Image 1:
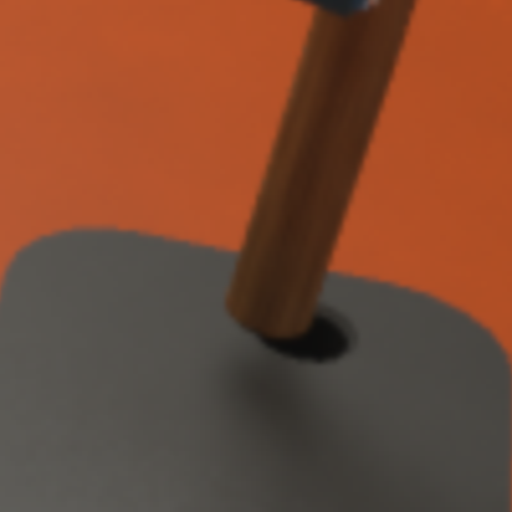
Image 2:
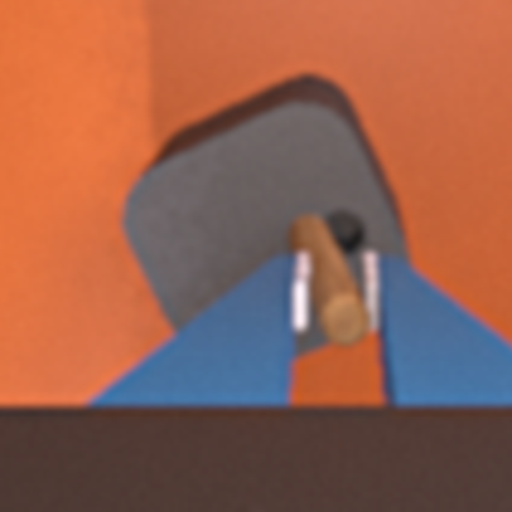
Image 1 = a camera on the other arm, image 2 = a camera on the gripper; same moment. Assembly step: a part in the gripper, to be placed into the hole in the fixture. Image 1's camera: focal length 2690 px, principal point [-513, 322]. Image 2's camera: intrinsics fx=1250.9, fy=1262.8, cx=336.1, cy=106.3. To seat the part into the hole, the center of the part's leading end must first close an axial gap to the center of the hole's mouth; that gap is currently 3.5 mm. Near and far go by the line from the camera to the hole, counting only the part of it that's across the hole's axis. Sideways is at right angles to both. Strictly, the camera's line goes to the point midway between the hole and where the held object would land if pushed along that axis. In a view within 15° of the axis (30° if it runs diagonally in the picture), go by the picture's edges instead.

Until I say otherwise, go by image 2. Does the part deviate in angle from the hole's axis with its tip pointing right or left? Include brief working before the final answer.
Tip at [306, 234]
50 mm back along its center line: [346, 321]
If it were straight, that would be at [298, 325]
The difference has a component of 48.8 px right
At about 7.35 px/mm, that's 48.8 / 7.35 = 6.6 mm
Its tail end leans asin(6.6 / 50) = 8° that way, so its tip points left
Final answer: left
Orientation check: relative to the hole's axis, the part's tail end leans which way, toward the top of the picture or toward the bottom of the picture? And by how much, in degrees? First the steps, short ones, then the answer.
Tip at [306, 234]
50 mm back along its center line: [346, 321]
If it were straight, that would be at [298, 325]
The difference has a component of 3.2 px toward the top of the picture
At about 7.15 px/mm, that's 3.2 / 7.15 = 0.4 mm
Its tail end leans asin(0.4 / 50) = 0° that way
Final answer: 0 degrees
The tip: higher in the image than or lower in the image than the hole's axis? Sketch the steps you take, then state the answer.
Tip at [306, 234], hole at [341, 235]
Gap along the axis ≈ 3.5 mm
Pushed straight in, it lands at [307, 229]
Its miss has a component of 6.1 px toward the top of the picture
Scale that way ≈ 5.52 px/mm
Offset = 6.1 / 5.52 = 1.1 mm
Final answer: higher
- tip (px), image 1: [264, 321]
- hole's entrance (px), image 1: [303, 329]
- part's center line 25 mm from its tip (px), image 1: [351, 48]
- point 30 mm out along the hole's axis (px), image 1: [389, 22]
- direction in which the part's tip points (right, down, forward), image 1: [-0.12, 0.85, 0.51]
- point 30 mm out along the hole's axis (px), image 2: [342, 283]
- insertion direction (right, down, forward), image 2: [0.00, -0.15, 0.99]
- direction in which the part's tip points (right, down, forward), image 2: [-0.13, -0.14, 0.98]
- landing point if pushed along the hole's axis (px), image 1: [255, 354]
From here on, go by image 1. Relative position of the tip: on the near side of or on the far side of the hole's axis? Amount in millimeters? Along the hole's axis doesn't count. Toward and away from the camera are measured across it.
near side, 5.4 mm
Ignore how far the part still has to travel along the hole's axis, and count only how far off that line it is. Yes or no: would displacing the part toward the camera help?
No
